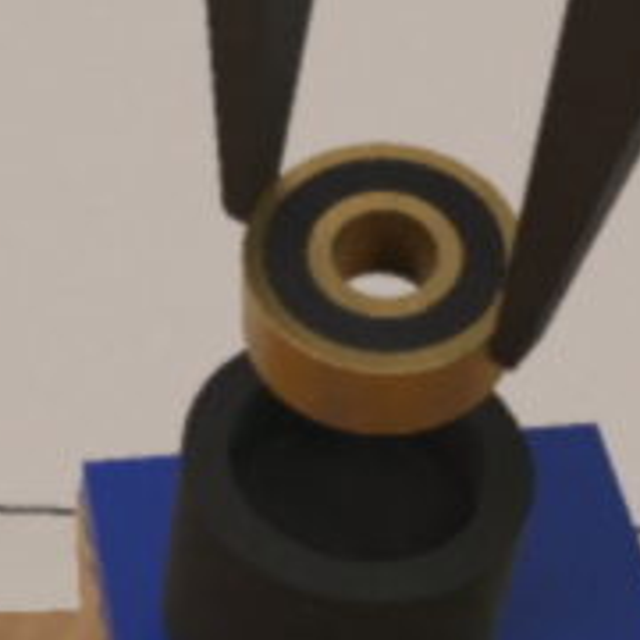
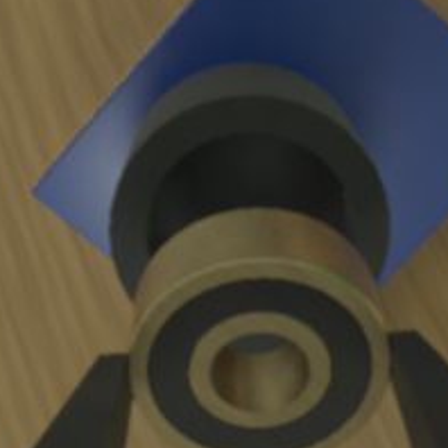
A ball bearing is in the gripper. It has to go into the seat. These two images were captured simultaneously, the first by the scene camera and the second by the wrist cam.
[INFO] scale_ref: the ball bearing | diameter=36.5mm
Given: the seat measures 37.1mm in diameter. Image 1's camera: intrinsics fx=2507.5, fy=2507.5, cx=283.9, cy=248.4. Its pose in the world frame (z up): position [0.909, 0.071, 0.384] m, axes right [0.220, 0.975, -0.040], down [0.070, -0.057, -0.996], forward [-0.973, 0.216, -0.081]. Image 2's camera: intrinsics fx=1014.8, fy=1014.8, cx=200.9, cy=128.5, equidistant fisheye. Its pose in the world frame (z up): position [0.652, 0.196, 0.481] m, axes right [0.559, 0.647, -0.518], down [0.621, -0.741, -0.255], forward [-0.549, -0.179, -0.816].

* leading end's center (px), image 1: [379, 317]
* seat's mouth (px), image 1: [358, 457]
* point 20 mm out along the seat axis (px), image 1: [378, 362]
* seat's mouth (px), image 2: [250, 234]
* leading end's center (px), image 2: [256, 316]
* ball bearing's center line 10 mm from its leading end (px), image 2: [259, 355]
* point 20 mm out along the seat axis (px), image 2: [253, 274]
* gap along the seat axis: 31.1 mm
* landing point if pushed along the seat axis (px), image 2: [251, 248]
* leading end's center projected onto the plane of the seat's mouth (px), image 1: [348, 468]
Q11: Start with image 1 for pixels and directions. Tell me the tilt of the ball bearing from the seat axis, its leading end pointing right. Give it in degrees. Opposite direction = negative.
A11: 4
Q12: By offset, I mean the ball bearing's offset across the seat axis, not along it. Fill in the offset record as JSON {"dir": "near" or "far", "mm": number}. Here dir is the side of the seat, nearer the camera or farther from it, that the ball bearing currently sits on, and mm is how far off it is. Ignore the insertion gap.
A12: {"dir": "near", "mm": 2.3}
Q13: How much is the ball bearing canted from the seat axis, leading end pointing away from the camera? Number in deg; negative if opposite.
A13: 9
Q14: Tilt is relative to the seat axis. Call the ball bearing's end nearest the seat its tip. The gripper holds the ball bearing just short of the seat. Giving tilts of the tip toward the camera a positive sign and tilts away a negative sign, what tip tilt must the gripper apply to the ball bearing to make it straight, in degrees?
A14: +9°
